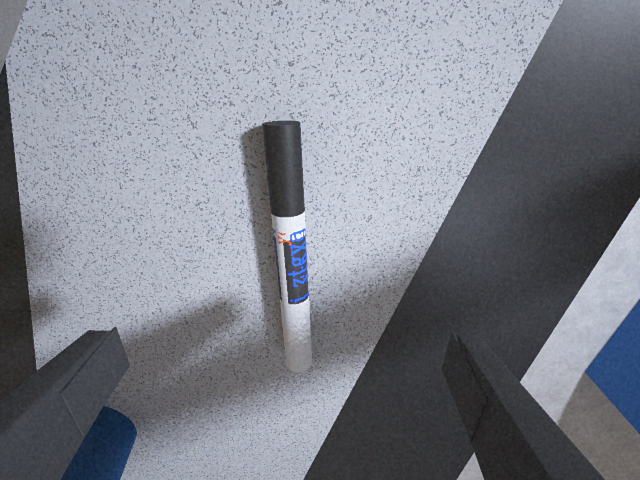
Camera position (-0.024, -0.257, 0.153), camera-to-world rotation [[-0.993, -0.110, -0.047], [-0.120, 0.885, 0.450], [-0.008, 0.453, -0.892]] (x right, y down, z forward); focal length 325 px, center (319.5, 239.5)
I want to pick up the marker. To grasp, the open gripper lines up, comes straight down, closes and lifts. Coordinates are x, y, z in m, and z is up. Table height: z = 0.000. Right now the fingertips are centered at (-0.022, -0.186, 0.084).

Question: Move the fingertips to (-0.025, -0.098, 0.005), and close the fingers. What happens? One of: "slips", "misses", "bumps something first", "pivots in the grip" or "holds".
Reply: holds

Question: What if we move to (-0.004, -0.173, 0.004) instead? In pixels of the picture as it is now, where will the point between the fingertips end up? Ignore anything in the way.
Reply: (263, 248)

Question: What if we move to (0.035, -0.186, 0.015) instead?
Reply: (178, 225)

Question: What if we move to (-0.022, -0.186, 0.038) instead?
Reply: (296, 264)
